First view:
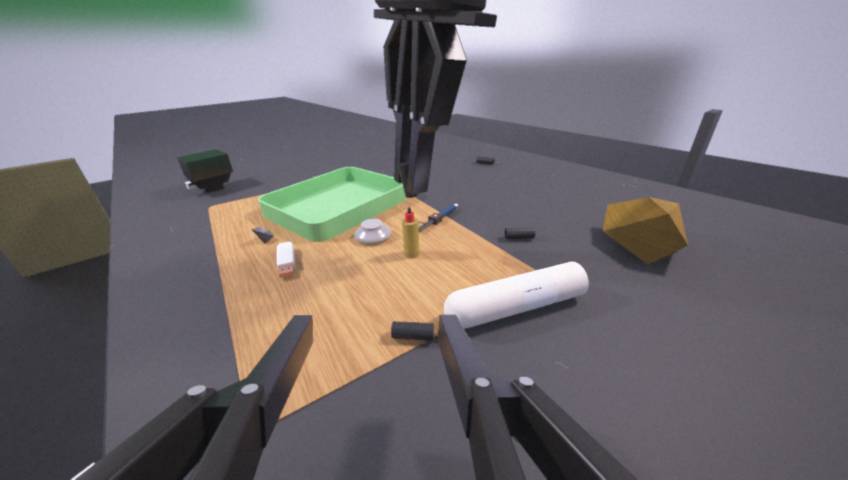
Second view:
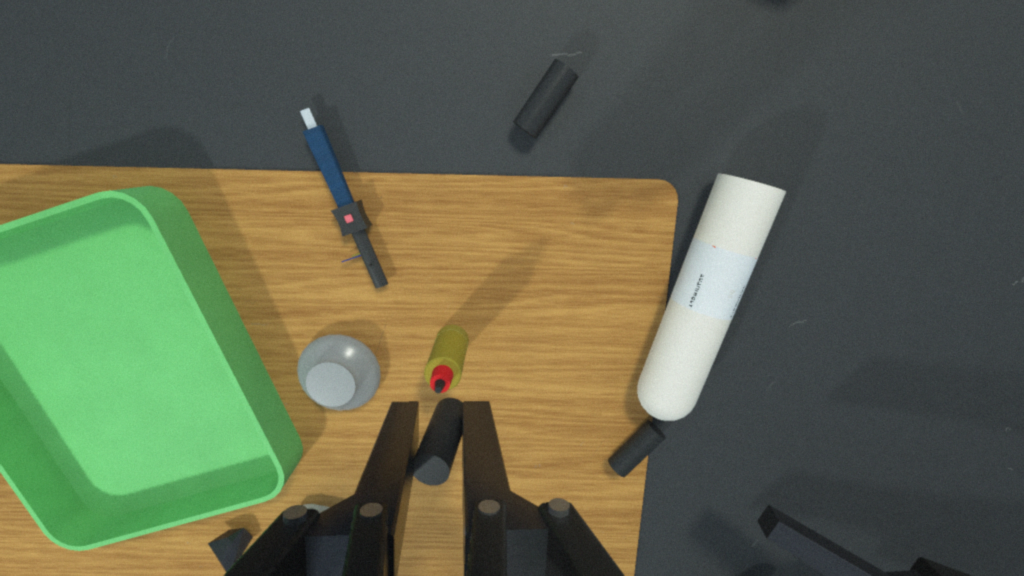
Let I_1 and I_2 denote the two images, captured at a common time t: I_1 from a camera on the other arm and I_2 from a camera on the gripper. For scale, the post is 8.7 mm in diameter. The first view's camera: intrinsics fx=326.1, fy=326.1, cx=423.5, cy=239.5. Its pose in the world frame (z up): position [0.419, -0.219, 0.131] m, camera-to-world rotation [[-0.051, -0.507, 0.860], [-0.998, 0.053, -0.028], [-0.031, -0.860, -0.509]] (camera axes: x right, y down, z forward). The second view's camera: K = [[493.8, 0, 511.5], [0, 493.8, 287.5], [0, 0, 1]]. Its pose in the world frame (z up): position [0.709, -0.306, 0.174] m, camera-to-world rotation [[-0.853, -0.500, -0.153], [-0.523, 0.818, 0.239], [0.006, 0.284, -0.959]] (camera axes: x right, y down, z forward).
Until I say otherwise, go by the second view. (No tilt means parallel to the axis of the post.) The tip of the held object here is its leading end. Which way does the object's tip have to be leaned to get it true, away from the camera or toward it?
Away
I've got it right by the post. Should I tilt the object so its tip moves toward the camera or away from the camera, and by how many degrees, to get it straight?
Tip away from the camera, 8°
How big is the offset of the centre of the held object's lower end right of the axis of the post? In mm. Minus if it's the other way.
+7
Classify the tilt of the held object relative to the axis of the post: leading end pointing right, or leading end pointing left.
Right
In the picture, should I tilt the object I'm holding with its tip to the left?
Yes
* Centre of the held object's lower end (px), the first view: [412, 195]
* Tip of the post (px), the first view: [409, 207]
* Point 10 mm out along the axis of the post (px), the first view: [408, 197]
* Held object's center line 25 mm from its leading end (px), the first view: [405, 167]
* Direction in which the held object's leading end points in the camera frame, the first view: [0.19, 0.86, 0.47]
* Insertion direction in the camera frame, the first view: [0.03, 0.86, 0.51]
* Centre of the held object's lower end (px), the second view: [452, 411]
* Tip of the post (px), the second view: [438, 390]
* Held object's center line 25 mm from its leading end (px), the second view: [433, 462]
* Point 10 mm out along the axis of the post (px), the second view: [434, 404]
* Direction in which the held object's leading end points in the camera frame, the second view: [0.12, -0.38, 0.92]
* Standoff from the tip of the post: 14 mm
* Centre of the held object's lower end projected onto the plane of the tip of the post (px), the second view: [456, 391]
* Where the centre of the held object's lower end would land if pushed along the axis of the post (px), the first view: [412, 210]
